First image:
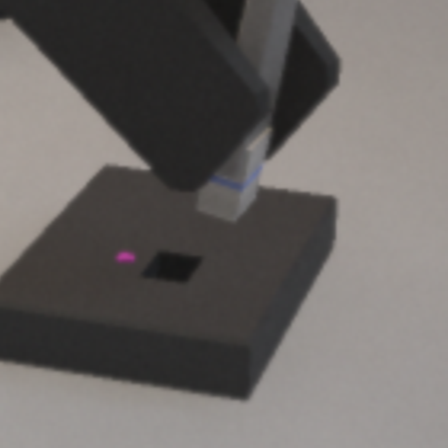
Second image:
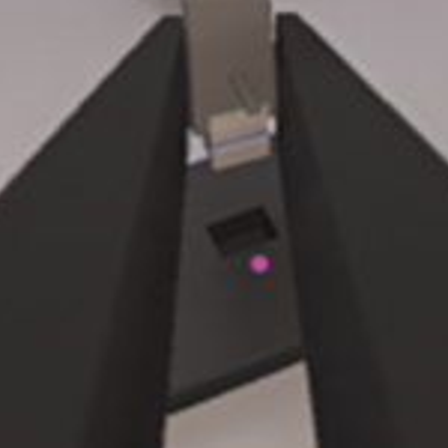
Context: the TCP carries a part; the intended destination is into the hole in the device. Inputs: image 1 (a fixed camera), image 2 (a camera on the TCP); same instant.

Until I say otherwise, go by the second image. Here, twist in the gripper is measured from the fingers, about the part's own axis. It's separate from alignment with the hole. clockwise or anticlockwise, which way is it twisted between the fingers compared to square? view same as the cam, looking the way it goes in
anticlockwise

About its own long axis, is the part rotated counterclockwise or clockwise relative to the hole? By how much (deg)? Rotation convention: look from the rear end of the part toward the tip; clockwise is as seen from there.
clockwise, 4 degrees

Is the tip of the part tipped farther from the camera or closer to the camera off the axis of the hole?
closer

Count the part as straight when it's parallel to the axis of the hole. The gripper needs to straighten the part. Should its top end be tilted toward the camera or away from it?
toward

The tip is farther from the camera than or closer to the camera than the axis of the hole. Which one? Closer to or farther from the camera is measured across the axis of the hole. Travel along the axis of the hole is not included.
farther
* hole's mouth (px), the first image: (172, 266)
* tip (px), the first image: (225, 205)
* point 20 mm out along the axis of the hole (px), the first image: (181, 103)
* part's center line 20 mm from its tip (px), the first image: (262, 43)
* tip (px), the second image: (235, 150)
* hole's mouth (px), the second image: (242, 231)
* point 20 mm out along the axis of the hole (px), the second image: (239, 145)
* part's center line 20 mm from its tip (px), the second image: (228, 32)
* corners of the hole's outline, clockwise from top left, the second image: (204, 226), (262, 204), (280, 236), (221, 259)
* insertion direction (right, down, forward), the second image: [0.01, 0.64, 0.77]
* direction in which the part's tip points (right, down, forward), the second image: [0.04, 0.75, 0.66]
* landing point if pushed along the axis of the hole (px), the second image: (237, 190)
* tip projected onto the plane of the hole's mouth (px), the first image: (221, 281)

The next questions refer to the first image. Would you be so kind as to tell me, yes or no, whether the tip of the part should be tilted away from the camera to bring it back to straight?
No
